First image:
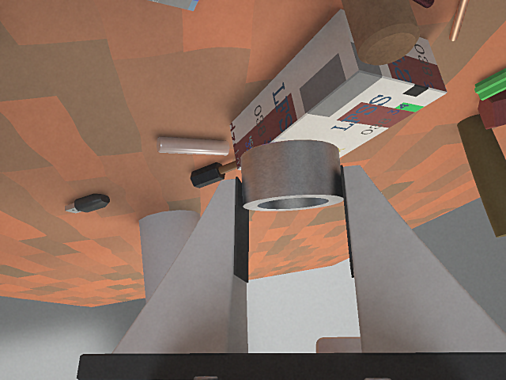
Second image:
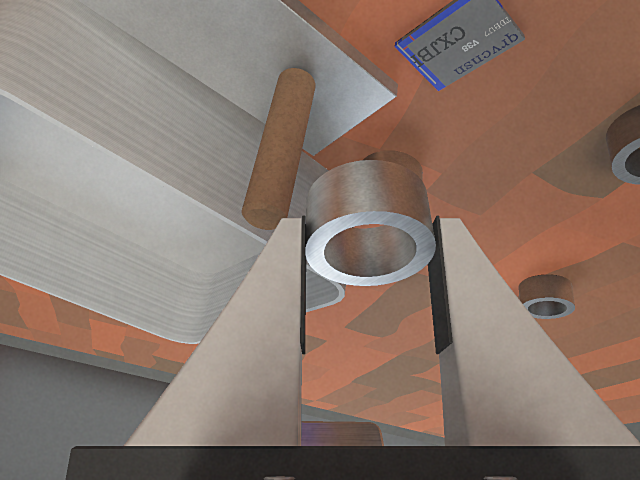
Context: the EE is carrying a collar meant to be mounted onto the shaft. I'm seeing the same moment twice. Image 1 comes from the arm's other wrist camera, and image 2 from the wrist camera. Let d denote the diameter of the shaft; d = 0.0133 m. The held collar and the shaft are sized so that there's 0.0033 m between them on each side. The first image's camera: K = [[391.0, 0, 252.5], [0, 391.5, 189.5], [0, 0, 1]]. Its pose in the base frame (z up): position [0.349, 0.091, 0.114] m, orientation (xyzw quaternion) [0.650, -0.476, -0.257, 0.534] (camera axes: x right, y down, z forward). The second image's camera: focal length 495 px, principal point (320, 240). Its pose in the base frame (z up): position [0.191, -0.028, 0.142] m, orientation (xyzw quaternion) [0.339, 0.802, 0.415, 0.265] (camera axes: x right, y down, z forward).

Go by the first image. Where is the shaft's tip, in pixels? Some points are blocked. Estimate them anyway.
(390, 50)
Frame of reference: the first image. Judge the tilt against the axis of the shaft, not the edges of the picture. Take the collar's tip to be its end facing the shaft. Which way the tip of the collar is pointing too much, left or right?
It points too much to the right.
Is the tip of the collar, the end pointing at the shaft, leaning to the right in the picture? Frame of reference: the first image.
Yes
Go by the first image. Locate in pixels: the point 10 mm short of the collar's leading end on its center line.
(291, 189)
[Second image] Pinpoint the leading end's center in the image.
(366, 202)
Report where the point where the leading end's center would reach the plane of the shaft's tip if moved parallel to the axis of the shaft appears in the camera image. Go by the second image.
(369, 175)
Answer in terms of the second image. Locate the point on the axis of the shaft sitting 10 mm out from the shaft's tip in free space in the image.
(255, 249)
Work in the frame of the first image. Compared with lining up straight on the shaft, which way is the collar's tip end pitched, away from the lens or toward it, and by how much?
Toward the lens, 4.4°
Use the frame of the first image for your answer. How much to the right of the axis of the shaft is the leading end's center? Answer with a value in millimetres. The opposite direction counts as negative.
-29.9
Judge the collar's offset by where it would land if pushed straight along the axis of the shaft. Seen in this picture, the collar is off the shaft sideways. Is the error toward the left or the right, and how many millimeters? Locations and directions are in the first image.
Toward the left, 29.9 mm
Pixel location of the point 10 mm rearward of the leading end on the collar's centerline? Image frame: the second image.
(368, 236)
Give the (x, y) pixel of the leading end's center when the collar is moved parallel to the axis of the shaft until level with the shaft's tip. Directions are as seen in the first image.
(283, 130)
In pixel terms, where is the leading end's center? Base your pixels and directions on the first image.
(289, 154)
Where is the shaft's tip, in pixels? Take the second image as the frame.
(263, 219)
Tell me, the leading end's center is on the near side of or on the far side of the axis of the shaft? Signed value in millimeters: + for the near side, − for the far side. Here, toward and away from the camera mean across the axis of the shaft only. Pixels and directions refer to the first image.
-23.4
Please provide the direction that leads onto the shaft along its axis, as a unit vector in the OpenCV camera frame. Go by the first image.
[-0.17, -0.94, 0.30]
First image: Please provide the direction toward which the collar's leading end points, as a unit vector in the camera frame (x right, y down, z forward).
[-0.06, -0.98, 0.19]
